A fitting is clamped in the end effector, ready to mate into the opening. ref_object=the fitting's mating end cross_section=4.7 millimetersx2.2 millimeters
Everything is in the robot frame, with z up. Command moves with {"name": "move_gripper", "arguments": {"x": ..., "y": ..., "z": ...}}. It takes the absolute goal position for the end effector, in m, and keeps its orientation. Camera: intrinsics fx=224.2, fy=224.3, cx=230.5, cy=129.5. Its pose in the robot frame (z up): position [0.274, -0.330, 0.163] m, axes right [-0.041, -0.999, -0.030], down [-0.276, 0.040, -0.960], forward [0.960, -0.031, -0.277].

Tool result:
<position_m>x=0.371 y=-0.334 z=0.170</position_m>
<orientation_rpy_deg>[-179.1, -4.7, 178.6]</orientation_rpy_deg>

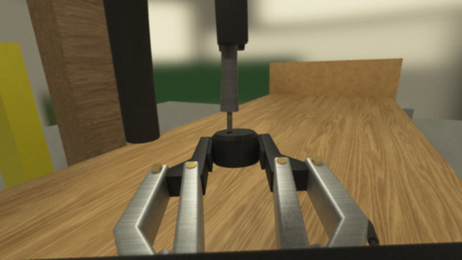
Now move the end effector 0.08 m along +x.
{"name": "move_gripper", "arguments": {"x": 0.451, "y": -0.334, "z": 0.170}}
